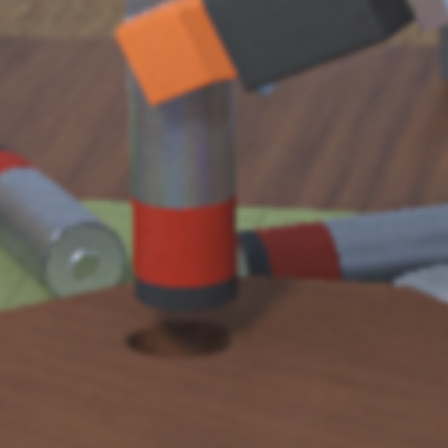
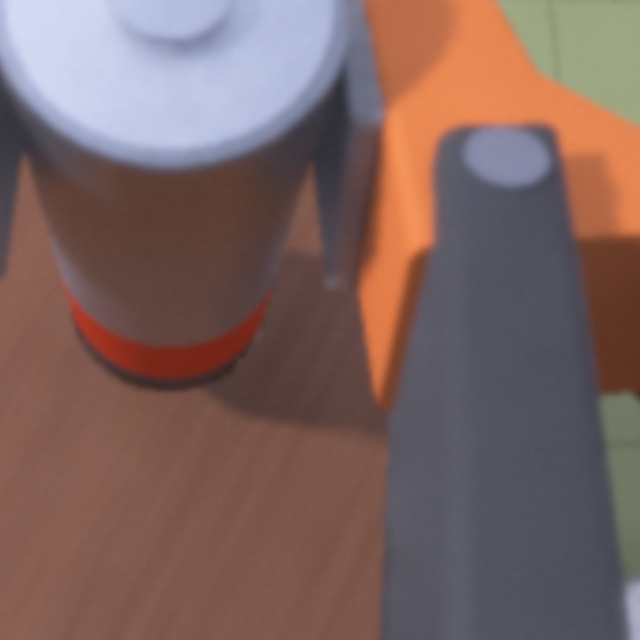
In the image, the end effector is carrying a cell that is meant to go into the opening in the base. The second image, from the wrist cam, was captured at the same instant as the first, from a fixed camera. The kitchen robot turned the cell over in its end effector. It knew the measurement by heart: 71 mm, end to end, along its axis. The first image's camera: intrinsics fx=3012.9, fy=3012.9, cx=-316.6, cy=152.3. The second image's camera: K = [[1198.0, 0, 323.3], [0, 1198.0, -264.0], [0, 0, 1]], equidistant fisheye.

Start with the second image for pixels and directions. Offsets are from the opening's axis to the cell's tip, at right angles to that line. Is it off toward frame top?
No

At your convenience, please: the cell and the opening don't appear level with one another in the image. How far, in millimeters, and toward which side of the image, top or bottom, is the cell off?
Toward the bottom, 1 mm

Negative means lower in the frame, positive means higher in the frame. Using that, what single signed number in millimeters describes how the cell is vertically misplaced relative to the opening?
-1 mm
